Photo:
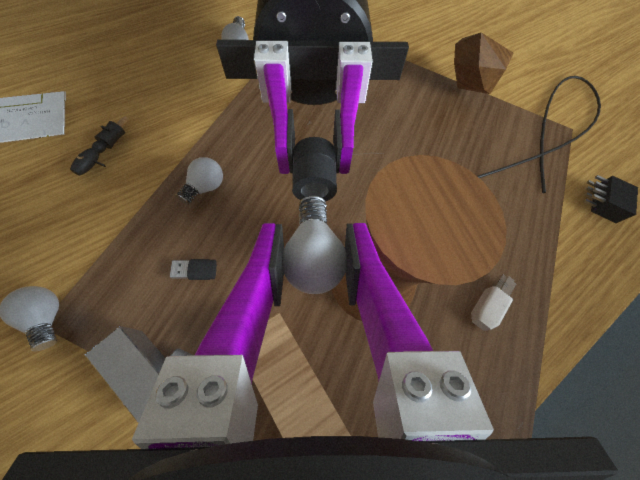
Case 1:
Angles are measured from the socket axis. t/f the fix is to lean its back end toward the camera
false
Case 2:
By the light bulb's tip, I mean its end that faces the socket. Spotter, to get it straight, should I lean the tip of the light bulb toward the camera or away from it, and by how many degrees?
Toward the camera, 2°
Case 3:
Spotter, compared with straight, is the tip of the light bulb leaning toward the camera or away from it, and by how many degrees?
Away from the camera, 2°
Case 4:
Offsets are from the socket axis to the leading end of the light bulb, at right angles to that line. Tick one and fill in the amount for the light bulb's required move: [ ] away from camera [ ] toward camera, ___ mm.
Away from camera, 6.5 mm
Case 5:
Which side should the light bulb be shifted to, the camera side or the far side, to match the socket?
The far side, 6.5 mm.
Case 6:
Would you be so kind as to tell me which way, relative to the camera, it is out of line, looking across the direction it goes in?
Toward the camera
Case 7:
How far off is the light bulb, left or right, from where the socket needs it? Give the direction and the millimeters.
1.0 mm left
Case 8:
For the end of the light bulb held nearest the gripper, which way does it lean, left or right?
right
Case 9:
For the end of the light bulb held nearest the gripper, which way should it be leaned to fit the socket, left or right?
left
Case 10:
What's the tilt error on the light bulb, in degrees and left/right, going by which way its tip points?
2° left
